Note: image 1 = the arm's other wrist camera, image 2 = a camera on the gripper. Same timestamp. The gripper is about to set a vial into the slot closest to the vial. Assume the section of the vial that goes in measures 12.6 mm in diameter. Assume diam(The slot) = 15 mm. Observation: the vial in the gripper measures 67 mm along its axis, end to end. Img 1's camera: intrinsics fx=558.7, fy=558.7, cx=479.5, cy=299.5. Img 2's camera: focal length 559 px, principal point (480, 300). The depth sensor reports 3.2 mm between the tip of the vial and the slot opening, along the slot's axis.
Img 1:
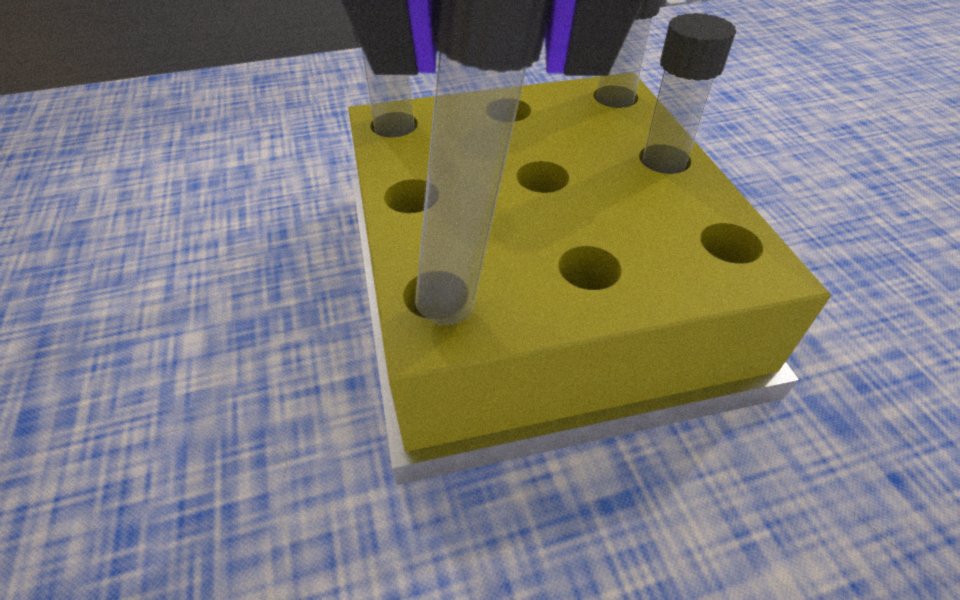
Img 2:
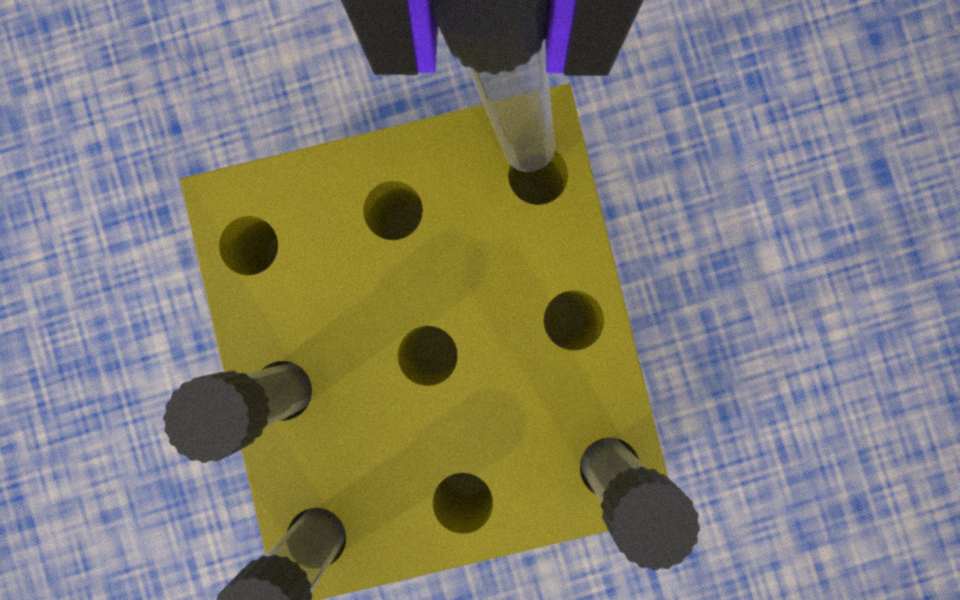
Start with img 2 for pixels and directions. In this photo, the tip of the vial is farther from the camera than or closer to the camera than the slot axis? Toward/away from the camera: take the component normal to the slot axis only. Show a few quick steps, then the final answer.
Img 2: tip at (529, 147), slot at (538, 175)
Img 1: tip at (444, 304), slot at (435, 294)
Let g be the gap along the axis, d the offset away from img 2's camera, and s the offset to the right in img 2
s ≈ -4.0 mm
In img 2 it looks 5.5 mm out along the axis: 0.26 g + 0.97 d + 0.05 s = 5.5
In img 1 it looks -2.4 mm out along the axis: 0.68 g - 0.67 d + 0.3 s = -2.4
Solving: g = 3.2 mm, d = 5.0 mm
So: Farther
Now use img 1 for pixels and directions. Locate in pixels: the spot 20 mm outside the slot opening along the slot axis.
(429, 227)
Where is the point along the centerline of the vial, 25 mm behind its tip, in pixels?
(457, 217)
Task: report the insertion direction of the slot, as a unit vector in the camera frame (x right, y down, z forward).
[0.00, 0.67, 0.75]
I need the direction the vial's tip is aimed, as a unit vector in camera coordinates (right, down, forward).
[-0.15, 0.64, 0.75]
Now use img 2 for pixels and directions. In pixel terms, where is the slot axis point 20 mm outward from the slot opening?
(546, 151)
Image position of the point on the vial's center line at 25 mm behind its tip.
(519, 108)
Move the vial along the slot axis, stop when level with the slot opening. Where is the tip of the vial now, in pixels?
(528, 151)
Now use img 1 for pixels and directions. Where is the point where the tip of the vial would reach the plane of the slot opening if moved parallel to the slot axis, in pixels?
(444, 314)
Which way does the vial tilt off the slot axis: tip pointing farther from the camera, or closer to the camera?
Farther
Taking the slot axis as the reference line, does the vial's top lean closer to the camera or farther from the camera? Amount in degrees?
2° closer
